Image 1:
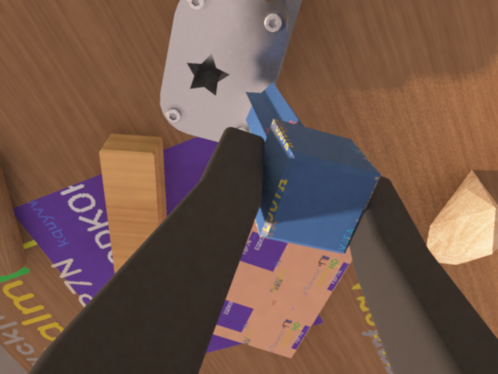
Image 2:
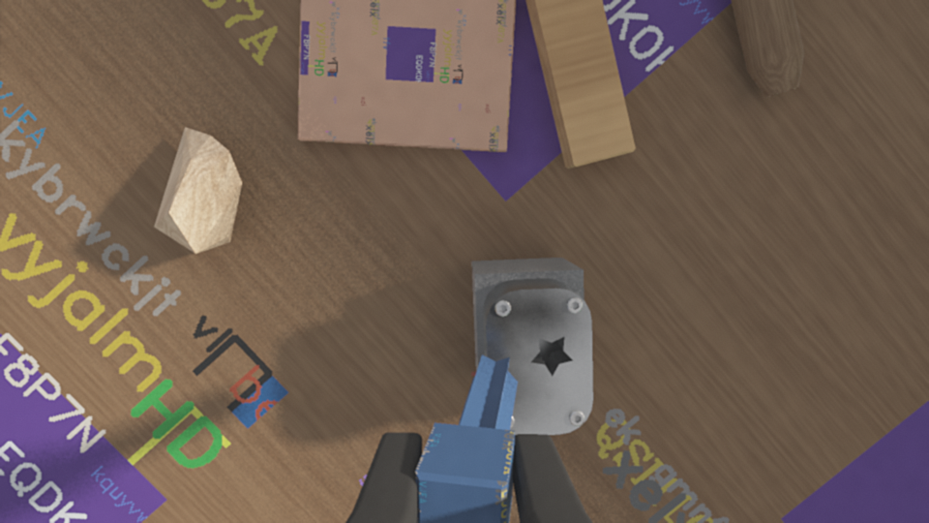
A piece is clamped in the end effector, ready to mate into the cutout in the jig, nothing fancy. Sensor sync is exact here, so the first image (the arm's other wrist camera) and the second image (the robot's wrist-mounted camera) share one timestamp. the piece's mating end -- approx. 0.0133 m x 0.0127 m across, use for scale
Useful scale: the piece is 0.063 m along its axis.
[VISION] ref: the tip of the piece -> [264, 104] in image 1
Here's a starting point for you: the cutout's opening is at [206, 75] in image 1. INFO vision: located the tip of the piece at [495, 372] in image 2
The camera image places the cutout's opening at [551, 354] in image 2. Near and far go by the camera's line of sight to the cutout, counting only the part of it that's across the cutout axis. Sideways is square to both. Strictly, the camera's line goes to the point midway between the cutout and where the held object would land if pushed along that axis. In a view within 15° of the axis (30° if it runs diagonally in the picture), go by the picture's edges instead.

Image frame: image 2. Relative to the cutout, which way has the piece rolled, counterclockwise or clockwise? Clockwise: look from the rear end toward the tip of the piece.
Clockwise

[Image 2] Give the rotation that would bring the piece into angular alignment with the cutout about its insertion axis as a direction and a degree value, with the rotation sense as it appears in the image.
anticlockwise 3 deg

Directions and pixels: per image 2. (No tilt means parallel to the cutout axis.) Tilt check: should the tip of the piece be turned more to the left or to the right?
left

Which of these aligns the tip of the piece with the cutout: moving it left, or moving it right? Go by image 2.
Right

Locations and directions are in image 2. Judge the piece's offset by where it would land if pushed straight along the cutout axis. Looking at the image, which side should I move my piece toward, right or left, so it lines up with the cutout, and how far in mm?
Right, 18.1 mm

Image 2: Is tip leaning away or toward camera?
toward

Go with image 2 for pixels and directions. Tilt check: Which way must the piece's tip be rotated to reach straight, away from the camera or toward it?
The tip must be rotated 5° away from the camera.
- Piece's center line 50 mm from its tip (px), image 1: [304, 177]
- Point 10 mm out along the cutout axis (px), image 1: [201, 87]
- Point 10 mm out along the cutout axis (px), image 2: [557, 363]
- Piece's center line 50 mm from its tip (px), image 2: [470, 476]
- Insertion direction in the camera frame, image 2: [-0.01, -0.11, 0.99]
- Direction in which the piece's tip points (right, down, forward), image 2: [0.16, -0.27, 0.95]
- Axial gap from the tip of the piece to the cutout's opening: 12.4 mm
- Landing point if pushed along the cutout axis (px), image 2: [493, 360]
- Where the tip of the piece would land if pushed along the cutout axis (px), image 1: [266, 88]
